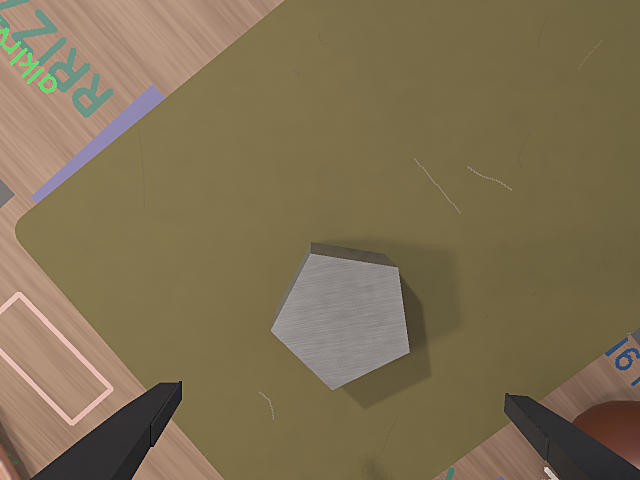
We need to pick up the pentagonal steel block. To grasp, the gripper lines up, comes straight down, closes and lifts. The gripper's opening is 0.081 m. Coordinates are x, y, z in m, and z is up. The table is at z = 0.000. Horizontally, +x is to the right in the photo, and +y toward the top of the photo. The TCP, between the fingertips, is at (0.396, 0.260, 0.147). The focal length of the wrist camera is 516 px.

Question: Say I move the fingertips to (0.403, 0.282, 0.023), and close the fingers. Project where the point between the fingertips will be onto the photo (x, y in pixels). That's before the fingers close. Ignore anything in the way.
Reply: (343, 247)

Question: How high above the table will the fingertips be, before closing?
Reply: 0.023 m

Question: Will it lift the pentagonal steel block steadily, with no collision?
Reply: No
